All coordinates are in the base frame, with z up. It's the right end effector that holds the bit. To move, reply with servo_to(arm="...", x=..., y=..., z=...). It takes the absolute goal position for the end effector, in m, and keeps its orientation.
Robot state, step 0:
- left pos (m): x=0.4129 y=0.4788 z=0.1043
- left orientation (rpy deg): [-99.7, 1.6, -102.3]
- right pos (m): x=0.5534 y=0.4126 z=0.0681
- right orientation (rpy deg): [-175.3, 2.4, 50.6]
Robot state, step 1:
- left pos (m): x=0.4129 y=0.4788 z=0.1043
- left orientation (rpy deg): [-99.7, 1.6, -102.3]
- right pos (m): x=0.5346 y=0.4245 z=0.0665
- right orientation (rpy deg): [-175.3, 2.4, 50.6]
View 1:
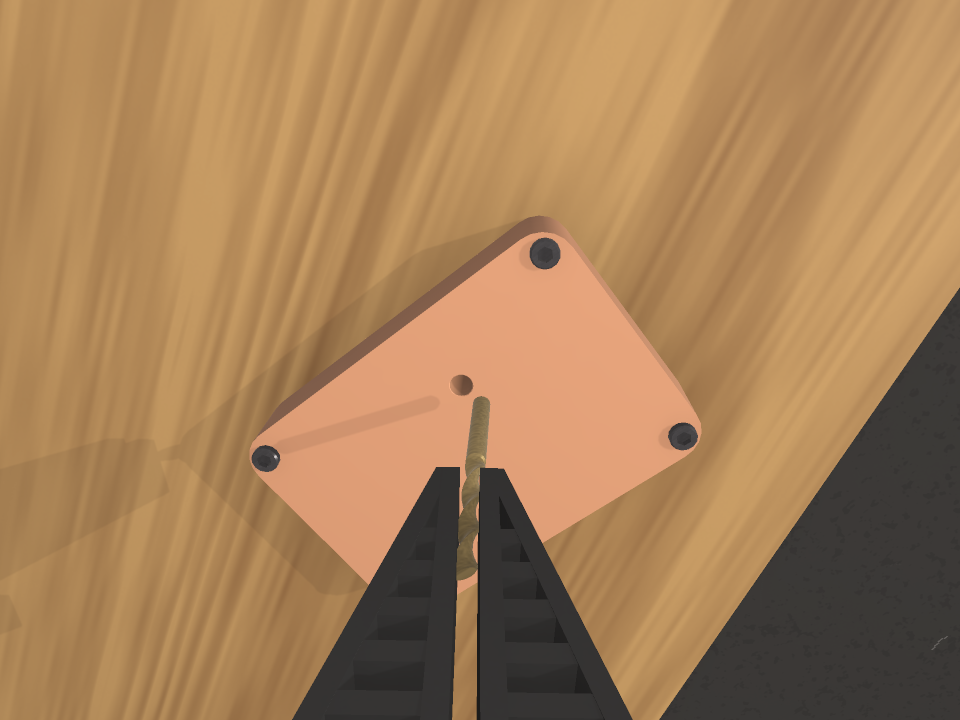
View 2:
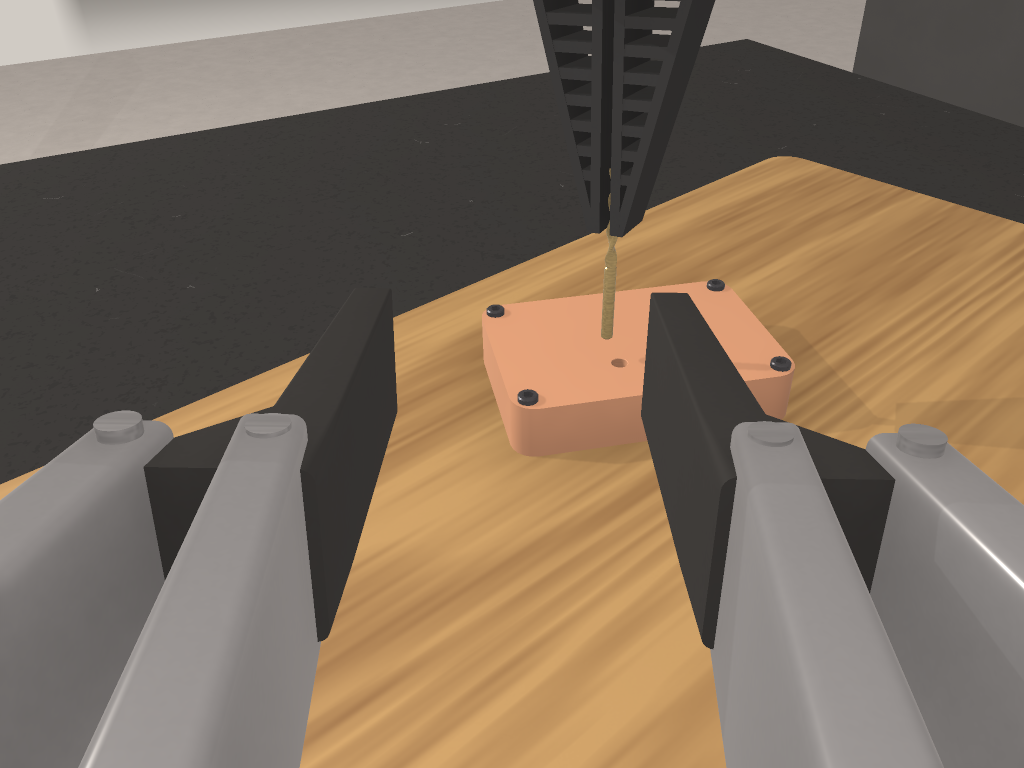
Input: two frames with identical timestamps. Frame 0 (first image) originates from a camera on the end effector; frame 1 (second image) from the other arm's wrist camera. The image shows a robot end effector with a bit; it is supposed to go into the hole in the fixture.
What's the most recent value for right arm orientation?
[-175.3, 2.4, 50.6]

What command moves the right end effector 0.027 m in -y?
servo_to(arm="right", x=0.5346, y=0.3975, z=0.0665)

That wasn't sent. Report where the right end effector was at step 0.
x=0.5534 y=0.4126 z=0.0681
